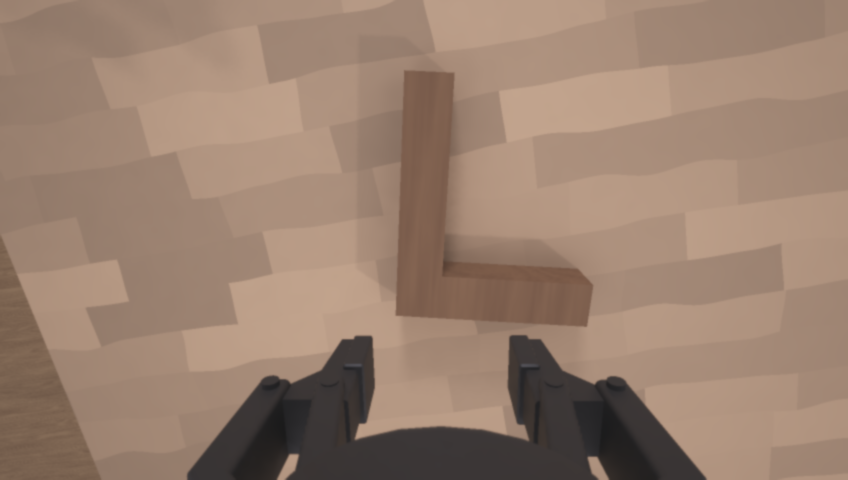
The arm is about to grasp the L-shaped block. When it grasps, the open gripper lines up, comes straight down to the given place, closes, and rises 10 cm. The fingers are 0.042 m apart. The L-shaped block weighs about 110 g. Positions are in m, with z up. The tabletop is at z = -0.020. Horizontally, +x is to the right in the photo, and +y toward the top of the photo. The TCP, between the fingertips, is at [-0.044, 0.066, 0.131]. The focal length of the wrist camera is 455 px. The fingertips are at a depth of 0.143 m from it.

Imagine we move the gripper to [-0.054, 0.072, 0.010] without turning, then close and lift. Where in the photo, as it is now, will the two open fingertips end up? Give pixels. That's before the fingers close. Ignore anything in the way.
[385, 244] and [459, 243]

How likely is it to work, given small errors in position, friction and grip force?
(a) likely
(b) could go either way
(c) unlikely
b
